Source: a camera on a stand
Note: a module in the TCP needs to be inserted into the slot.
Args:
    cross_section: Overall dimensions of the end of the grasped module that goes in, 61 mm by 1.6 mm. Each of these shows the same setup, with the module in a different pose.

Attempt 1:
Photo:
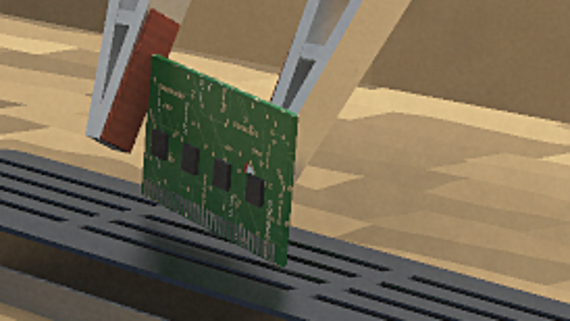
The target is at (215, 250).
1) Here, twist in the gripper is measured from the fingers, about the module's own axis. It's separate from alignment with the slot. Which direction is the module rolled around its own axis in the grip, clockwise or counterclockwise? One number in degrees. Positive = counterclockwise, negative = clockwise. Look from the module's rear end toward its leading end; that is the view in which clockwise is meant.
-15
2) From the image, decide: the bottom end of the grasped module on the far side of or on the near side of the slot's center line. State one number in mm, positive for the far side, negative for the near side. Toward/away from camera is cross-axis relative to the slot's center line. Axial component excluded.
8
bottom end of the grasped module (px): (210, 229)
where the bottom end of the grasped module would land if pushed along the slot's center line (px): (210, 241)
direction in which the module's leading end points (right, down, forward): [-0.06, 0.97, 0.25]

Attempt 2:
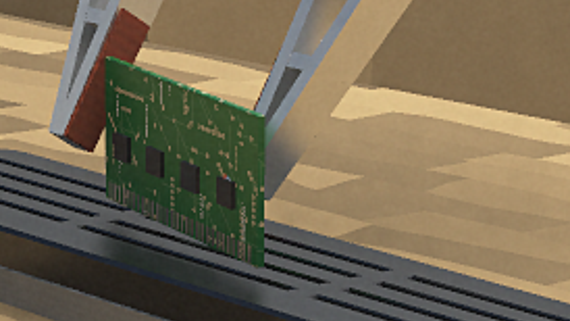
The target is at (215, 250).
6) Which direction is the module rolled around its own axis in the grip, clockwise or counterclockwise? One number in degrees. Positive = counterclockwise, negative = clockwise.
-12
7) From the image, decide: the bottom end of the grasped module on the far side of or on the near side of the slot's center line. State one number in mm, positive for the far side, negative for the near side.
4
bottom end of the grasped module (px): (181, 231)
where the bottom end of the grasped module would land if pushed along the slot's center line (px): (181, 244)
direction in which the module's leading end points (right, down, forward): [0.01, 0.96, 0.28]

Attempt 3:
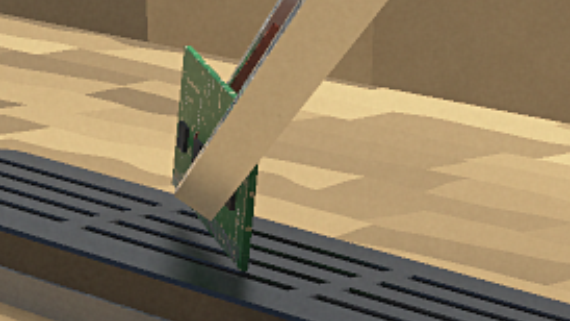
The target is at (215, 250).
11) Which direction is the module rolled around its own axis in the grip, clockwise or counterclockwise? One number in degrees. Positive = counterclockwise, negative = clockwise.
18
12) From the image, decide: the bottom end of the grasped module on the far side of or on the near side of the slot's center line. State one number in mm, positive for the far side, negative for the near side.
9
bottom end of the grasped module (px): (208, 226)
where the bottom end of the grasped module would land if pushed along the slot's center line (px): (207, 239)
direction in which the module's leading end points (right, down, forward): [-0.08, 0.95, 0.29]

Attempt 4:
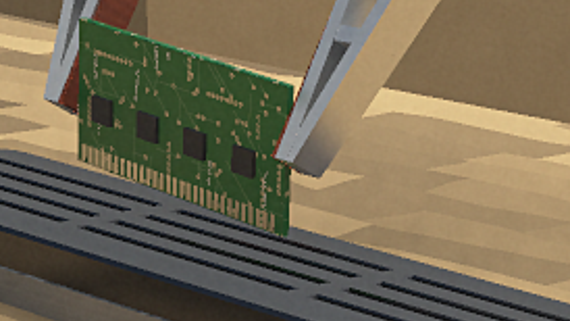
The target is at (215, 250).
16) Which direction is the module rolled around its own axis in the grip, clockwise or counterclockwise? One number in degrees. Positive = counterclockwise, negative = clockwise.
0
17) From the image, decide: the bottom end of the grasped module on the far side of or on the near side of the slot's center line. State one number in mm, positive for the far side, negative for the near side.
-1
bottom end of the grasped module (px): (179, 196)
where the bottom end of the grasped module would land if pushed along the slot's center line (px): (177, 250)
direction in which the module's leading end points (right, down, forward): [-0.01, 0.94, 0.34]
